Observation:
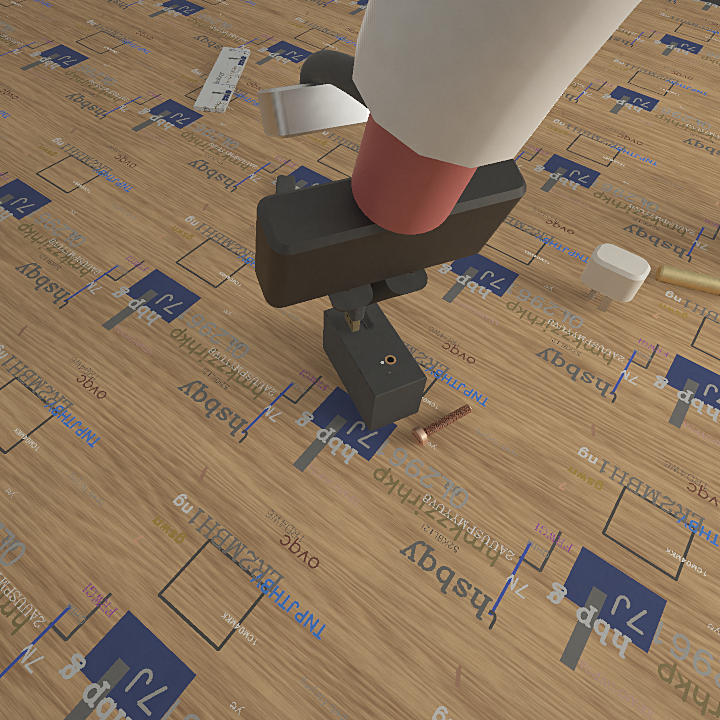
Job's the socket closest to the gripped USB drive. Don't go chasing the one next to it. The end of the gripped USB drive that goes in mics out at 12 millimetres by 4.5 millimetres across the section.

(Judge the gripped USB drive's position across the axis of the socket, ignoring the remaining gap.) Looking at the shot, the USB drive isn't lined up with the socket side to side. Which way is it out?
Left

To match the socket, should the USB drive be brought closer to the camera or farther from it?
Farther

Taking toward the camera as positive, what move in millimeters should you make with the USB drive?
-5.5 mm
